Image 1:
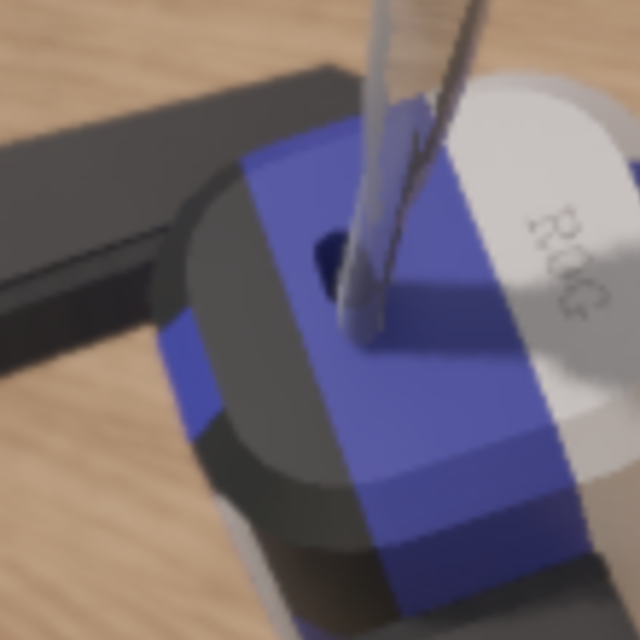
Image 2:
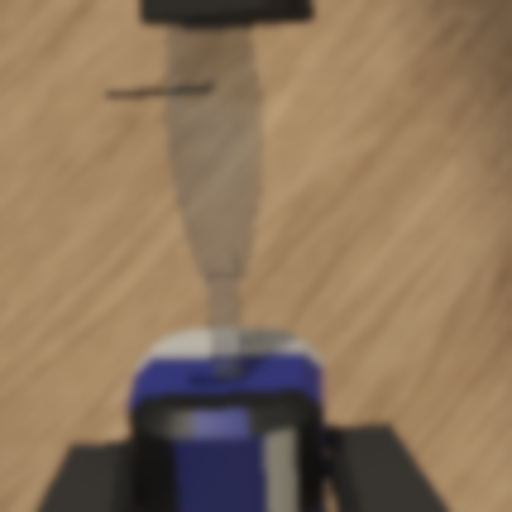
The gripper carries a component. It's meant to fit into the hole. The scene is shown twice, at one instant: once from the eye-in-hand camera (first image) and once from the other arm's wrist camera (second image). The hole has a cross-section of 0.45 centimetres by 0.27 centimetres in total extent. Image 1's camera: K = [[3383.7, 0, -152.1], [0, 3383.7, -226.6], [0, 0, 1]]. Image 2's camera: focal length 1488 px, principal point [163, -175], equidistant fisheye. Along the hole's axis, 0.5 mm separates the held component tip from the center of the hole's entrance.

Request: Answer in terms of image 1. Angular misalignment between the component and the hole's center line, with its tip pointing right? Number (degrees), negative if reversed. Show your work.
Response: Tip at [358, 311]
20 mm back along its center line: [409, 80]
If it were straight, that would be at [291, 116]
The difference has a component of 124.0 px right
At about 22.49 px/mm, that's 124.0 / 22.49 = 5.5 mm
Its rear end leans asin(5.5 / 20) = 16° that way, so its tip points left
Final answer: -16
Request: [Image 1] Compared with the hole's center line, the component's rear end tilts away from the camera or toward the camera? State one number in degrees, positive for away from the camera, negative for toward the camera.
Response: 1
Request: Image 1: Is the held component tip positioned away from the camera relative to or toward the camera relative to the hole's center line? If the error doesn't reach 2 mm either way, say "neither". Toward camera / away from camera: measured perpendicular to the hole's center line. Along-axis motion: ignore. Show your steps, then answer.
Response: Image 1: tip at [358, 311], hole at [345, 269]
Image 2: tip at [228, 376], hole at [205, 380]
Let g be the gap along the axis, d the offset away from image 1's camera, and s the offset to the right in image 1
s ≈ -0.1 mm
In image 1 it looks -2.2 mm out along the axis: 0.46 g + 0.89 d = -2.2
In image 2 it looks 0.3 mm out along the axis: 0.9 g + 0.05 d + 0.44 s = 0.3
Solving: g = 0.5 mm, d = -2.7 mm
Final answer: toward
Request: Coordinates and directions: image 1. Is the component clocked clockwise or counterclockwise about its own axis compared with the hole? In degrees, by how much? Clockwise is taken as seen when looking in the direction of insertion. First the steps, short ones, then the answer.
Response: Across its tip, its midline runs from [336, 309] to [379, 314]
Matched to the hole, that would run from [337, 316] to [378, 307]
So it's rolled about 19° clockwise
Final answer: clockwise, 19 degrees
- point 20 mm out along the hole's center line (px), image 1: [277, 71]
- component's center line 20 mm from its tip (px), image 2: [218, 208]
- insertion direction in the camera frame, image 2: [0.08, 0.99, 0.08]
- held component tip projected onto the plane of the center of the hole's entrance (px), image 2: [228, 379]
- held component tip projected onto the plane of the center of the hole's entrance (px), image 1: [359, 316]
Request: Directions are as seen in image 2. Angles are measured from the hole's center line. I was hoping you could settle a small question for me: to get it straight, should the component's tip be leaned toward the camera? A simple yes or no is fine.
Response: No
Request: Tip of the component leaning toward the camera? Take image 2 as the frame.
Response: Yes
